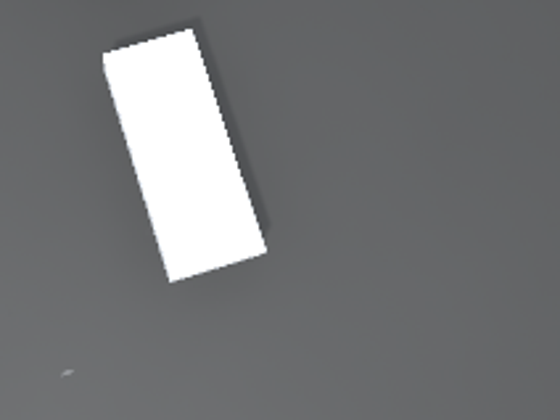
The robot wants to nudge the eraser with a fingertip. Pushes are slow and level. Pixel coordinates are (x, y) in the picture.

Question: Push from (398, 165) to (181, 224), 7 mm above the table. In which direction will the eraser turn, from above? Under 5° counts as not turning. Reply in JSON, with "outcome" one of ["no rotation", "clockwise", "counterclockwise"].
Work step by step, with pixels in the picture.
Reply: In the picture, it goes mostly left.
The center of mass is at (180, 156).
The push's line passes below the center of mass.
Pushing left, below the center of mass, turns it clockwise.
Answer: {"outcome": "clockwise"}
